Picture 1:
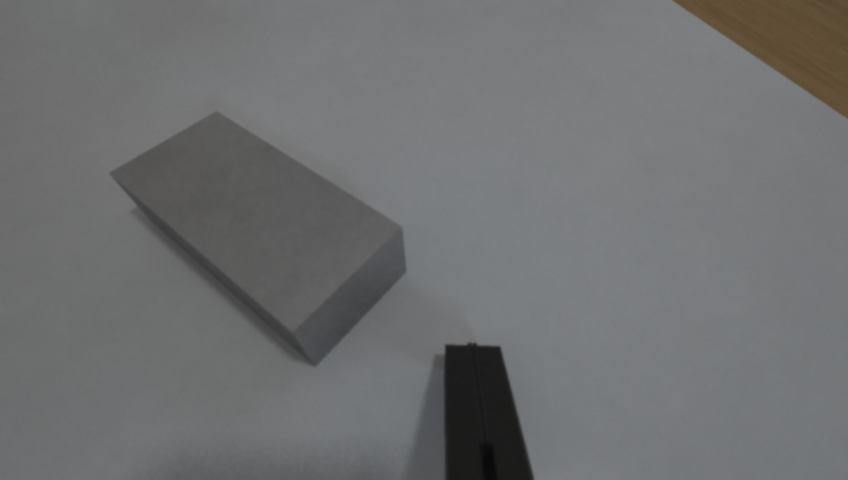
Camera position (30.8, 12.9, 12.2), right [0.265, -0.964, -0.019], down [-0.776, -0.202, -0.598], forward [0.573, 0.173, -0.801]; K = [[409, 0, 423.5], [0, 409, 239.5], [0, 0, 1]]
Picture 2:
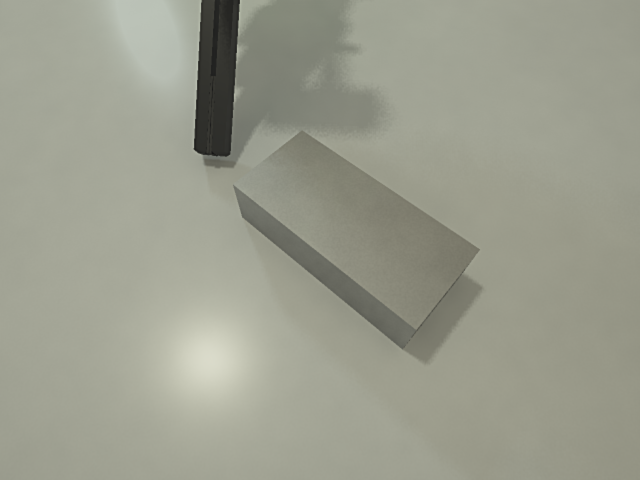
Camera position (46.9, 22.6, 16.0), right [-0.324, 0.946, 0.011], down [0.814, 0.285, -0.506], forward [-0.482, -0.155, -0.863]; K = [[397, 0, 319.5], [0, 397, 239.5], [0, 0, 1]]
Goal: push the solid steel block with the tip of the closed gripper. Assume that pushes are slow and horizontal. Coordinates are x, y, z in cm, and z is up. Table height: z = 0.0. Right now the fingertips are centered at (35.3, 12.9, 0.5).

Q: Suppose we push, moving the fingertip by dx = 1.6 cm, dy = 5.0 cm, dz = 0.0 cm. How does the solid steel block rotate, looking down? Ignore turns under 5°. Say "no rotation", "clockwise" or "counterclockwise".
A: no rotation

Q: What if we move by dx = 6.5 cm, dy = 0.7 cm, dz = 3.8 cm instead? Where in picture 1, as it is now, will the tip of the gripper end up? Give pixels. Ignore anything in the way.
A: (500, 112)

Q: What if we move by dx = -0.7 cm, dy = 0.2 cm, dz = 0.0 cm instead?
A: (460, 380)
